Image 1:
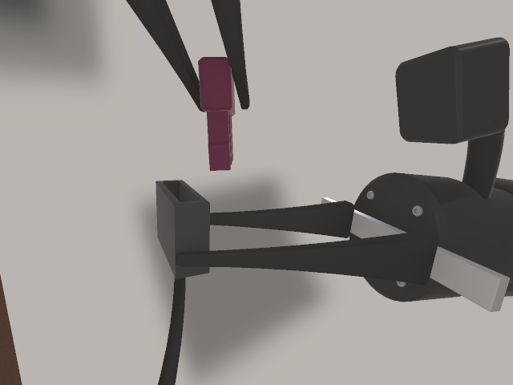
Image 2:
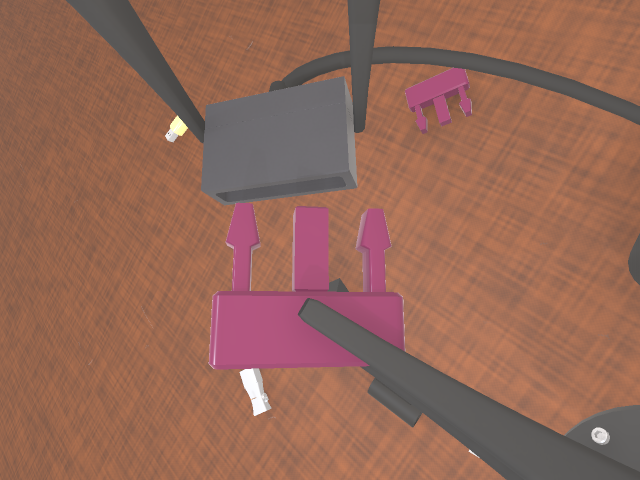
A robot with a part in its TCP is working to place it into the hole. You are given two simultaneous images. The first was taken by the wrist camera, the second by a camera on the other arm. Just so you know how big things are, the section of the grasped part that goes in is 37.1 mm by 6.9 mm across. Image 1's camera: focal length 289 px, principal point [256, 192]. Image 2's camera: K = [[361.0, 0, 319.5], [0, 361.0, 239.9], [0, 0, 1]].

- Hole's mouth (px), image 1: [179, 189]
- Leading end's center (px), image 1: [223, 164]
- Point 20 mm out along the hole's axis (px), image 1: [178, 141]
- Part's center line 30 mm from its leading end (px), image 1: [219, 82]
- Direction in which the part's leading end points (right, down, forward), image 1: [0.02, 0.98, 0.21]
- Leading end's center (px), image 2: [310, 209]
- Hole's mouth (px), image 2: [279, 190]
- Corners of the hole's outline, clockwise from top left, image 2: [213, 193], [341, 175], [347, 186], [227, 202]
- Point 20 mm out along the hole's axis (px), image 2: [279, 258]
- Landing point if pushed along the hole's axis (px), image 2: [309, 162]
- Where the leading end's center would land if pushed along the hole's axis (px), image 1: [222, 195]

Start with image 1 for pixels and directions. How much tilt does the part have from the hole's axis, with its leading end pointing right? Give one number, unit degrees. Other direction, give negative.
4

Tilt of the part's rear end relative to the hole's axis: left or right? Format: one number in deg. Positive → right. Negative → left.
-4

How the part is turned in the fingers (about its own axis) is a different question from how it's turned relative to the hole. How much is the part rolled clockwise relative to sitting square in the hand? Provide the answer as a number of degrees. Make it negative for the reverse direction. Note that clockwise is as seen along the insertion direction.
-8

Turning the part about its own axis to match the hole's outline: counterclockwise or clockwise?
Counterclockwise

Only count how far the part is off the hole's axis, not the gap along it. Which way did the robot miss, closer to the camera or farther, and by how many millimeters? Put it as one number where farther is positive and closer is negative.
-9 mm

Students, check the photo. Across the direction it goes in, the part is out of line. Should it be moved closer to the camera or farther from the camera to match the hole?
Farther

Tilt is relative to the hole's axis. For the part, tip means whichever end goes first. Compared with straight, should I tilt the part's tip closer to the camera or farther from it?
Farther from the camera.

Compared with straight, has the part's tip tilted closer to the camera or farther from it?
Closer to the camera.

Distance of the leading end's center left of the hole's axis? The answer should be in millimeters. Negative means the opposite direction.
-17

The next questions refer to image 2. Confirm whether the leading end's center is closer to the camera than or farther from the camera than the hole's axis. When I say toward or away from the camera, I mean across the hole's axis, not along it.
Closer

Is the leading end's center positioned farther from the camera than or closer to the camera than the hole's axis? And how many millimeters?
Closer, 18 mm
